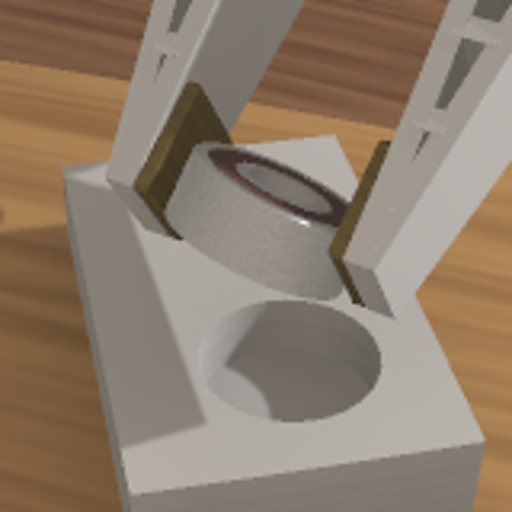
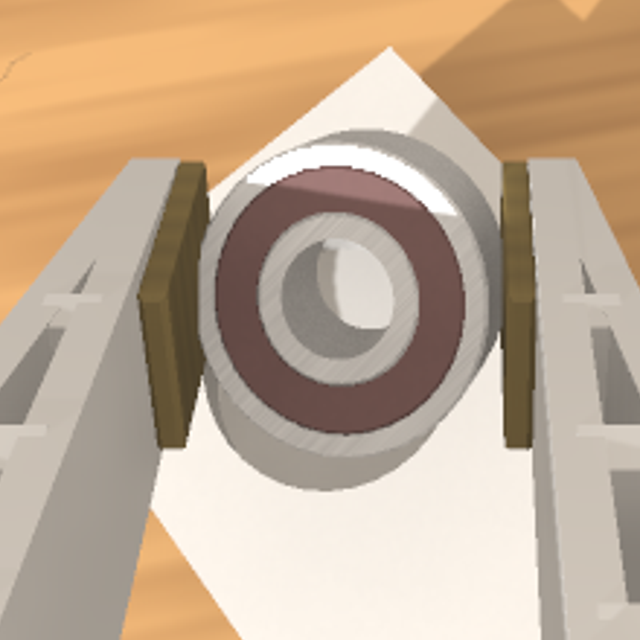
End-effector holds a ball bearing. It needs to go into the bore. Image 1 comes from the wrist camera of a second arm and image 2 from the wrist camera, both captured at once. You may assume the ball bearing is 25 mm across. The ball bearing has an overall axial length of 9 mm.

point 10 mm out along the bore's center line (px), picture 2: (322, 324)
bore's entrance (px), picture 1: (290, 358)
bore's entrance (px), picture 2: (331, 349)
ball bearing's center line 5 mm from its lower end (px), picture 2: (351, 286)

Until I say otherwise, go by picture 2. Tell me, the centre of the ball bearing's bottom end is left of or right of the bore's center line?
right

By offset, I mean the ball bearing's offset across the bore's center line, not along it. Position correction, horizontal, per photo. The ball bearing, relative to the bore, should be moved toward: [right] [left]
Left
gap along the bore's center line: 18.3 mm

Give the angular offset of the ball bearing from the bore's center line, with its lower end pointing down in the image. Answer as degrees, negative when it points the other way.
-27

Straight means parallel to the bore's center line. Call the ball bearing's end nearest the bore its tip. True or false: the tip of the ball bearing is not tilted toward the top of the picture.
False
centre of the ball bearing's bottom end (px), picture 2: (368, 273)
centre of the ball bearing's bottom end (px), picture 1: (254, 249)
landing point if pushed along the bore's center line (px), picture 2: (379, 324)

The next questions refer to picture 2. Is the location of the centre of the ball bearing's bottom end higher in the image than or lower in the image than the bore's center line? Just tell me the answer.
higher

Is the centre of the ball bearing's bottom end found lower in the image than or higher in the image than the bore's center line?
higher
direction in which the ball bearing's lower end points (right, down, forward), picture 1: [-0.38, 0.85, 0.37]

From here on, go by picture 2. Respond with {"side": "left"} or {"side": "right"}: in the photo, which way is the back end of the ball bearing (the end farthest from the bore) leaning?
{"side": "left"}

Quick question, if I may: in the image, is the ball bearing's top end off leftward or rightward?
It is off 12° leftward.
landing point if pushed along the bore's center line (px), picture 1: (252, 356)
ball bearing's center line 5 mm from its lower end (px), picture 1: (270, 215)

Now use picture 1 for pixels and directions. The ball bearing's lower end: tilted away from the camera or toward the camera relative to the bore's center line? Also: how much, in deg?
toward, 20 degrees

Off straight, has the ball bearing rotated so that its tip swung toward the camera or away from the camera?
Toward the camera
